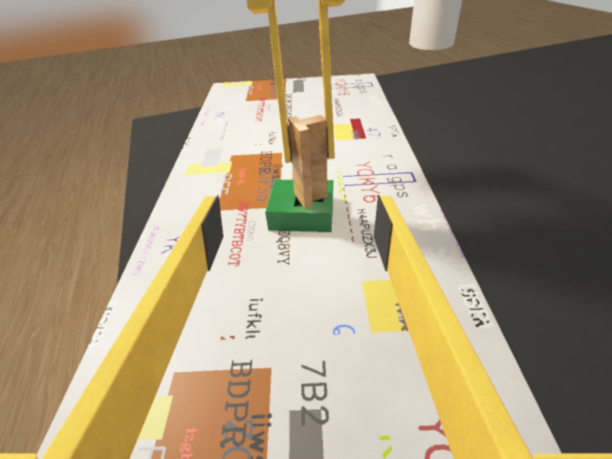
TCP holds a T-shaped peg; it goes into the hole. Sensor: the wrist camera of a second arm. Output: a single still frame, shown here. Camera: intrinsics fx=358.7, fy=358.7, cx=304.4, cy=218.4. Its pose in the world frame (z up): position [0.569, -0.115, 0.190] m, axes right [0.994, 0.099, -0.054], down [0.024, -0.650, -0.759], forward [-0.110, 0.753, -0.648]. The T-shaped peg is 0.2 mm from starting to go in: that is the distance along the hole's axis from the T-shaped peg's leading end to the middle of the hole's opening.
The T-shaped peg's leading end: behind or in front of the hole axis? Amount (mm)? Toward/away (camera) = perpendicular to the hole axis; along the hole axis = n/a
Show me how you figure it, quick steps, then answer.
Tip at [312, 197], hole at [309, 197]
Gap along the axis ≈ 0.2 mm
Pushed straight in, it lands at [312, 197]
Its miss has a component of 0.5 px away from the viewer
Scale that way ≈ 0.77 px/mm
Offset = 0.5 / 0.77 = 0.6 mm
Answer: 0.6 mm behind

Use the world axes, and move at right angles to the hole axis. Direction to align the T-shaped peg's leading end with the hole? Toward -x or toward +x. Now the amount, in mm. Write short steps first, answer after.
Move to the right ≈ -2.5 mm, along [0.99, 0.12, 0.00]
Move away from the viewer ≈ -0.6 mm, along [-0.12, 0.99, 0.00]
x: -2.5 × 0.99 + -0.6 × -0.12 = -2.4 mm
Answer: 2.4 mm -x

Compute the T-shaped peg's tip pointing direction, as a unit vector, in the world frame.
[0.00, 0.00, -1.00]

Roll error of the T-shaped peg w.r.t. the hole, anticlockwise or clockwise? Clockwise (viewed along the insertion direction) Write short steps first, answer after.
Across its tip, its midline runs from [299, 200] to [325, 193]
Matched to the hole, that would run from [298, 196] to [326, 197]
So it's rolled about 28° anticlockwise
Answer: anticlockwise

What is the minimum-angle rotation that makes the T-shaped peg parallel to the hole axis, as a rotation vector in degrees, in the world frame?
[0, 0, 0]

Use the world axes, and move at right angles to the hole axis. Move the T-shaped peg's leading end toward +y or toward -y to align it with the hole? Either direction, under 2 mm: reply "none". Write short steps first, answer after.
Move to the right ≈ -2.5 mm, along [0.99, 0.12, 0.00]
Move away from the viewer ≈ -0.6 mm, along [-0.12, 0.99, 0.00]
y: -2.5 × 0.12 + -0.6 × 0.99 = -0.9 mm
Answer: none

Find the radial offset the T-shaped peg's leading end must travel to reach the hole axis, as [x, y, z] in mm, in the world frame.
[-2.4, -0.9, 0.0]

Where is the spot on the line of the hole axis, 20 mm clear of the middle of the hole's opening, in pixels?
[308, 176]

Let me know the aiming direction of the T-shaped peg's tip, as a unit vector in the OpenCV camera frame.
[0.05, 0.76, 0.65]

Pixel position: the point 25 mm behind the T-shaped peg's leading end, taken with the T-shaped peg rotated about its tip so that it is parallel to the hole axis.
[311, 170]

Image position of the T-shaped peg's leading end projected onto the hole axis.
[309, 197]
